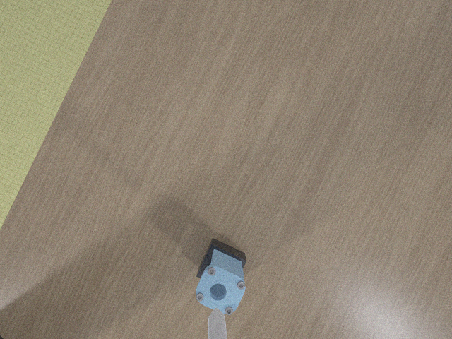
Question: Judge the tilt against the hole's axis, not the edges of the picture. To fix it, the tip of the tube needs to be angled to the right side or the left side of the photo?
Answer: It needs to be angled to the right side.
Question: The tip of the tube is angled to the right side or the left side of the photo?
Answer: It is angled to the left side.
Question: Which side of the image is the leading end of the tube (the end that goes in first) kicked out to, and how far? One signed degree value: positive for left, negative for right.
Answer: 5°
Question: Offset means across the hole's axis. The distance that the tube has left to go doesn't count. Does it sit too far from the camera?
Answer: No.
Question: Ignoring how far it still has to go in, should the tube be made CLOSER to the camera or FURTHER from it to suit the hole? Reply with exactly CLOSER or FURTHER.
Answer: FURTHER
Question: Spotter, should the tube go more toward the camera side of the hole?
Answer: No
